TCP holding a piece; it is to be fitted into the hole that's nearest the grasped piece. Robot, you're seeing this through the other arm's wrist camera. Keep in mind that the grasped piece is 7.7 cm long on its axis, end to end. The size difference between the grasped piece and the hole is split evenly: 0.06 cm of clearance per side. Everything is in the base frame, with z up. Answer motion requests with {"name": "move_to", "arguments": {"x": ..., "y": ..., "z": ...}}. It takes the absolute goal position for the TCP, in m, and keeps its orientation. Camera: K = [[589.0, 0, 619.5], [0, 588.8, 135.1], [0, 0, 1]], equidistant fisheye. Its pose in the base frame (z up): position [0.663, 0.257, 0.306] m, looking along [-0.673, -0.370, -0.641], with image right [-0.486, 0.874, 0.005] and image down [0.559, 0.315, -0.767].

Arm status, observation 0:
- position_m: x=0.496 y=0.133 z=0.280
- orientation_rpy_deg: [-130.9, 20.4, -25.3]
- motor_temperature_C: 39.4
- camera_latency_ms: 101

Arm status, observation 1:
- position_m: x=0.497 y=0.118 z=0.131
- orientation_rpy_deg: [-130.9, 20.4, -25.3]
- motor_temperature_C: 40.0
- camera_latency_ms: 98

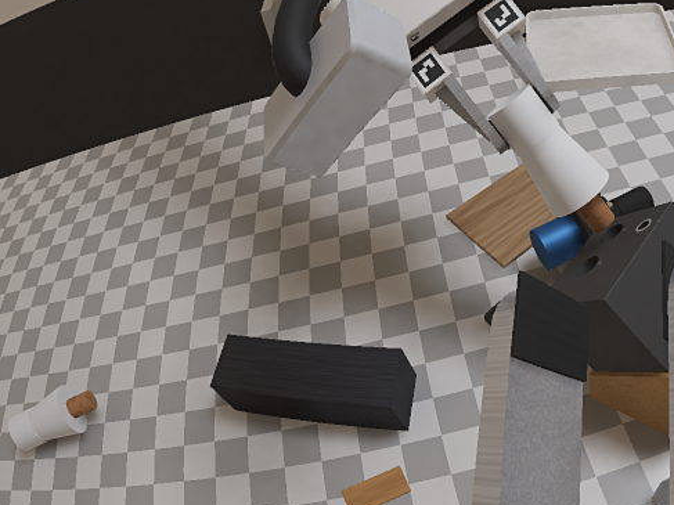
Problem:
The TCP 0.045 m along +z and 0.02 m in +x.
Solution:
{"name": "move_to", "arguments": {"x": 0.517, "y": 0.118, "z": 0.176}}
